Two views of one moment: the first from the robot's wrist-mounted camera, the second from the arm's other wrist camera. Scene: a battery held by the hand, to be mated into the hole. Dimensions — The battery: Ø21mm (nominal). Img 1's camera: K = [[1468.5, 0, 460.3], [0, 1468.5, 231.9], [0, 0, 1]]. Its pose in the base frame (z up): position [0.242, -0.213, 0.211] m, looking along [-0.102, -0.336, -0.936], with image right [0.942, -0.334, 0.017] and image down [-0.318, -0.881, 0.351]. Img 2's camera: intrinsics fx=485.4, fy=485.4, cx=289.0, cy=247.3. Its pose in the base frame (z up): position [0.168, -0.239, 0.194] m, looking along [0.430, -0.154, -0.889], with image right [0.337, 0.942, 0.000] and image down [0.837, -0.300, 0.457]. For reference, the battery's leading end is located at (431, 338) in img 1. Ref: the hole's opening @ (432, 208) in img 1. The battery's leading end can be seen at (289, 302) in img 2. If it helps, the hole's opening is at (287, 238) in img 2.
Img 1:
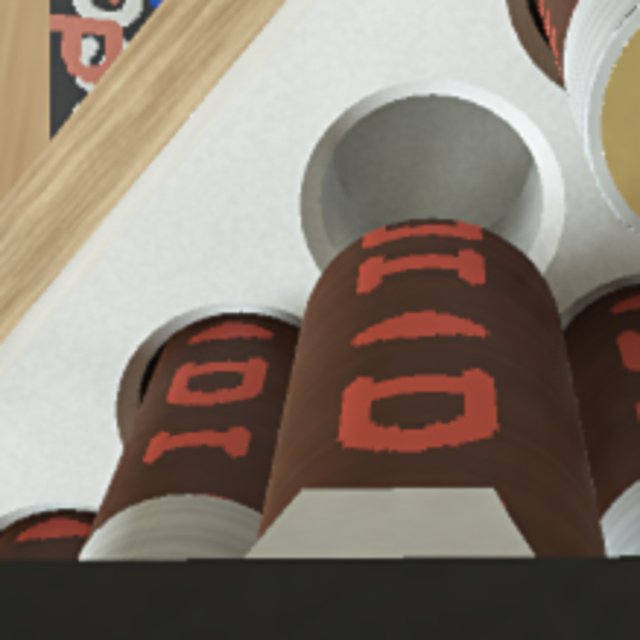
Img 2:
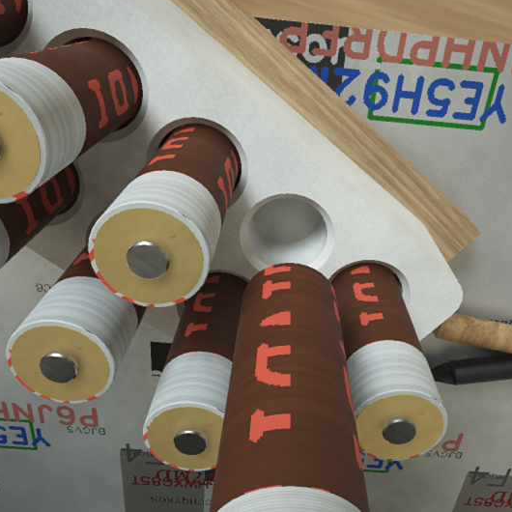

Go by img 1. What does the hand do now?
It's lined up and straight, so push it straight in.
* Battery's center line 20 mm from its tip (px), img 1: (431, 461)
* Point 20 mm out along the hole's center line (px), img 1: (432, 284)
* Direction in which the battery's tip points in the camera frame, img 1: [-0.02, -0.35, 0.94]
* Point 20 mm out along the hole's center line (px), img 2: (287, 273)
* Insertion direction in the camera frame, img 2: [0.00, -0.46, 0.89]
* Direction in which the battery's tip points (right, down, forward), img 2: [0.00, -0.46, 0.89]
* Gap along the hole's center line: 32.9 mm
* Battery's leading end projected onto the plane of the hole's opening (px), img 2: (289, 238)
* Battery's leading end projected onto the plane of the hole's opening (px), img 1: (432, 203)
